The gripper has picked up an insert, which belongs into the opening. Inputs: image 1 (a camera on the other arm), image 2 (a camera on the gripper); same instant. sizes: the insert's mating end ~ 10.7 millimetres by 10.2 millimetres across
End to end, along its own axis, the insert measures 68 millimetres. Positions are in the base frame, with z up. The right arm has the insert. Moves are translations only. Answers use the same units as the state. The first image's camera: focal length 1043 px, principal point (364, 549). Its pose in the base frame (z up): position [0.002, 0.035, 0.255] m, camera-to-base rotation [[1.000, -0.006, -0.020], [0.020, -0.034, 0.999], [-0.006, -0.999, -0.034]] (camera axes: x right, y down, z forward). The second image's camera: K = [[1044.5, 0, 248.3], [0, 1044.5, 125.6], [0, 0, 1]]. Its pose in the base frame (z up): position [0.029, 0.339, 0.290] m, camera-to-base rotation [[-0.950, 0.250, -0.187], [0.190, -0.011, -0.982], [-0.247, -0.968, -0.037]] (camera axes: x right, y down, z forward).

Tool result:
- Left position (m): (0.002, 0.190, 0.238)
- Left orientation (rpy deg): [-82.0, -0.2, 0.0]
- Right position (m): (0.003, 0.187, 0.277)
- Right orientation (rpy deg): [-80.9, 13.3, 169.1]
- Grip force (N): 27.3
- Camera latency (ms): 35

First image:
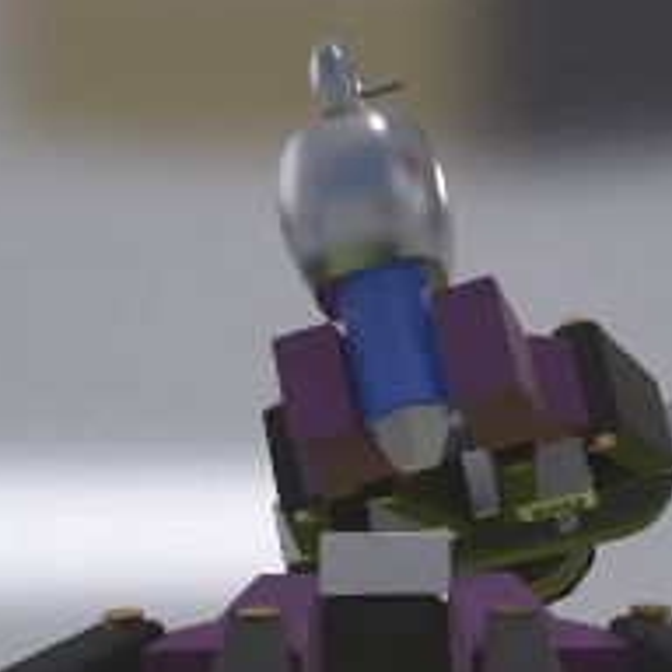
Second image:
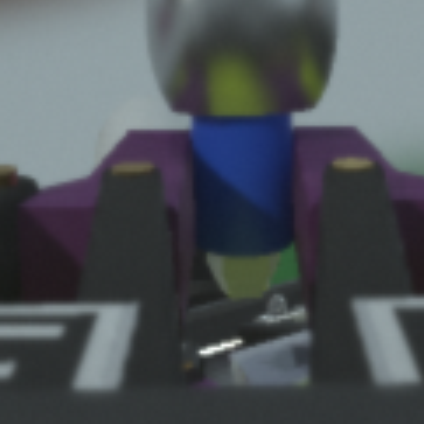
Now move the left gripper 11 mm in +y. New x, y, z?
(0.002, 0.201, 0.238)
